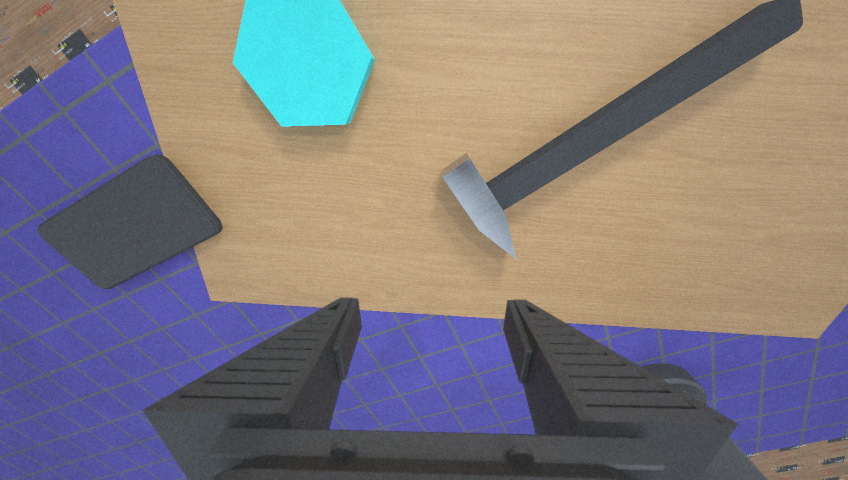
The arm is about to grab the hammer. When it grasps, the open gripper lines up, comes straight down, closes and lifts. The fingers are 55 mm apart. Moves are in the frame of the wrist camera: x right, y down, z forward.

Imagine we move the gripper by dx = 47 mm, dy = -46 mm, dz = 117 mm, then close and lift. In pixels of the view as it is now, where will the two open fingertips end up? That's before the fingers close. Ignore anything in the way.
(453, 216) and (524, 216)

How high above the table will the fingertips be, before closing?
7 mm

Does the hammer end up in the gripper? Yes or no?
Yes

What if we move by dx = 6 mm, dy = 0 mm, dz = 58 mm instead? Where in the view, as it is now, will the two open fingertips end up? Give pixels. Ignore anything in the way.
(392, 287) and (487, 288)

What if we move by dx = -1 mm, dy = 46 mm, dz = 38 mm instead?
(375, 383) and (482, 385)
